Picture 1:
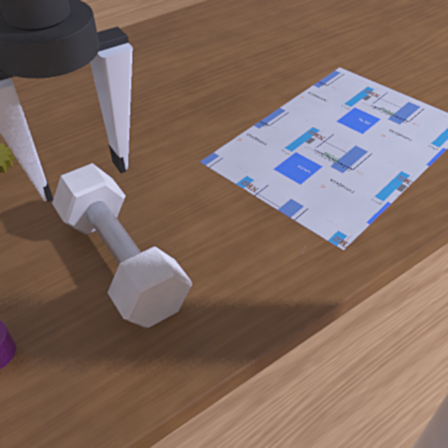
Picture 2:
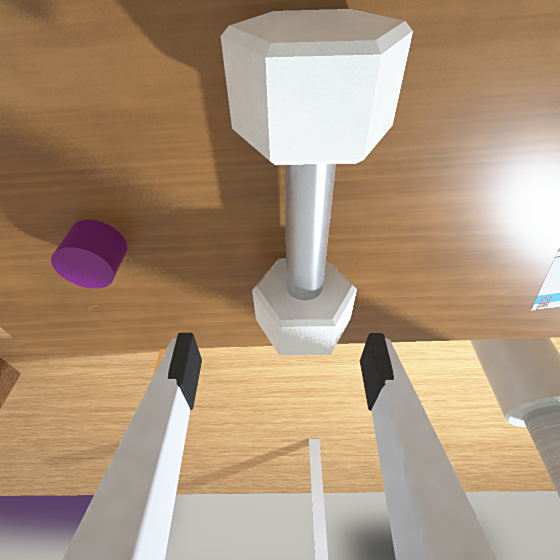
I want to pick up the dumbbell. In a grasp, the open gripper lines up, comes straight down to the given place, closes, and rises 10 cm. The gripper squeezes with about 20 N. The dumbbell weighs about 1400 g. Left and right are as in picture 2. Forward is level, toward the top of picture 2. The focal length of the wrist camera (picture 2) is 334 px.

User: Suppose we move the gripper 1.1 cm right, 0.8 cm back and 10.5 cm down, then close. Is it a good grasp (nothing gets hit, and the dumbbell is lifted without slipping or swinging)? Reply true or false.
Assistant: true

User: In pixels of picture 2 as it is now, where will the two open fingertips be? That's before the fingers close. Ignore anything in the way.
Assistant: (249, 203) and (350, 204)
